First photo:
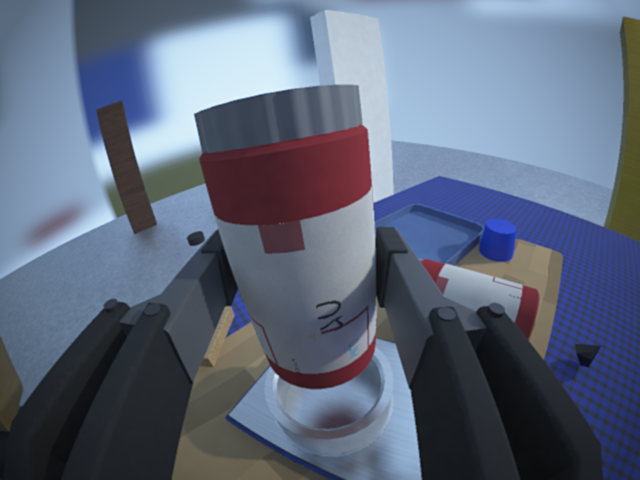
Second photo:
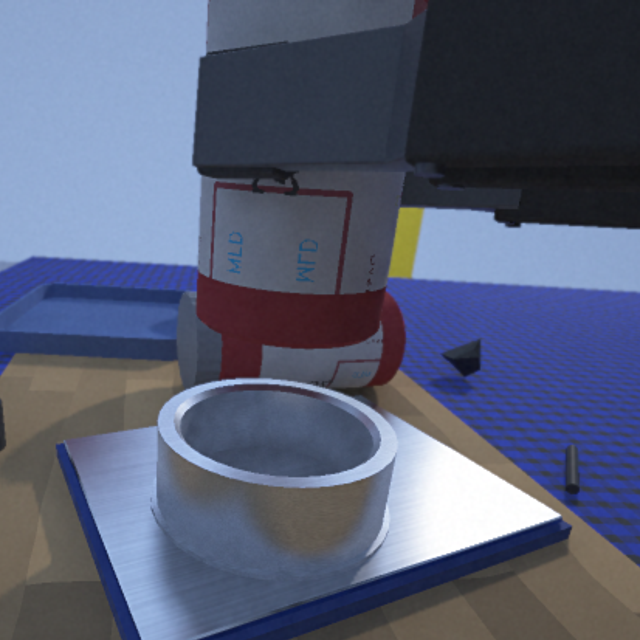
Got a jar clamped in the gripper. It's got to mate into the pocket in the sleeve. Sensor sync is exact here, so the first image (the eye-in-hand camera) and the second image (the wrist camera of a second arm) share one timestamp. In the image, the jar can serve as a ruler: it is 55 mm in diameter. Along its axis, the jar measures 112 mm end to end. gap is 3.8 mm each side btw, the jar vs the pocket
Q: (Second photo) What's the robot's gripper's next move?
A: It's lined up and straight, so slide it straight in.
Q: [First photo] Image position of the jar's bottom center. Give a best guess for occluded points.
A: [320, 345]
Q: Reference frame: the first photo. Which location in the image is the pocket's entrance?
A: [327, 379]
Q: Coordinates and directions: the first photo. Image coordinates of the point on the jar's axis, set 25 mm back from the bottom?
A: [313, 309]
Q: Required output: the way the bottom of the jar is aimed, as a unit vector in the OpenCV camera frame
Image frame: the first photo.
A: [0.13, 0.87, 0.48]
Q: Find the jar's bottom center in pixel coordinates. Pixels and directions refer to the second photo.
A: [285, 322]
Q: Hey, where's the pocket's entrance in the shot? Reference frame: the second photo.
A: [276, 422]
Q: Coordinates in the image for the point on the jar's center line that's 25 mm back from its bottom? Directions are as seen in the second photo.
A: [294, 238]
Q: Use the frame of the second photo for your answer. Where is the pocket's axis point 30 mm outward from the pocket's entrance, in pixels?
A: [285, 334]
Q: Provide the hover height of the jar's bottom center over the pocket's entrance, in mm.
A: 33.6 mm
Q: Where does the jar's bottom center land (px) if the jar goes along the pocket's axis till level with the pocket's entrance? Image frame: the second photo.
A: [275, 421]
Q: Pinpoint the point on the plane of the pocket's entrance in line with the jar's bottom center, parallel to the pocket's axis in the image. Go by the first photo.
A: [328, 379]
